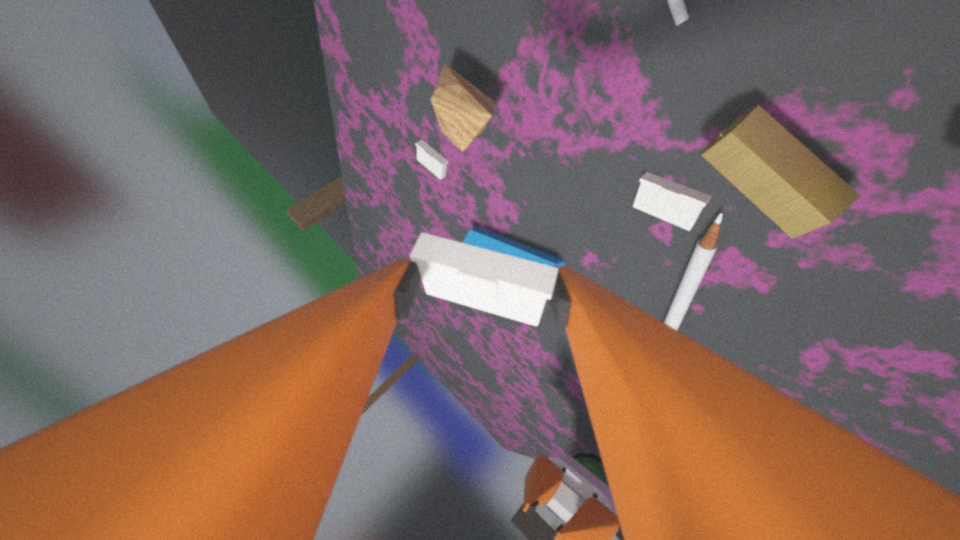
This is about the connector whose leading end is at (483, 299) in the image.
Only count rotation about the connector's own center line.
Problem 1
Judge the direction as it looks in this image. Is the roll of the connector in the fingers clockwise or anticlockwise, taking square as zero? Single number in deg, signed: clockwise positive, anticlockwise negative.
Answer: 16
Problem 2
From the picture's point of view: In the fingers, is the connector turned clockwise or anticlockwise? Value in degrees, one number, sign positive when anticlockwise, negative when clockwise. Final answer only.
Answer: -16
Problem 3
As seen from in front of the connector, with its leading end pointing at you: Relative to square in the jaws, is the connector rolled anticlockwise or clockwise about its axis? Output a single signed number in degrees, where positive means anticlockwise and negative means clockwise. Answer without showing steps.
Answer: 16
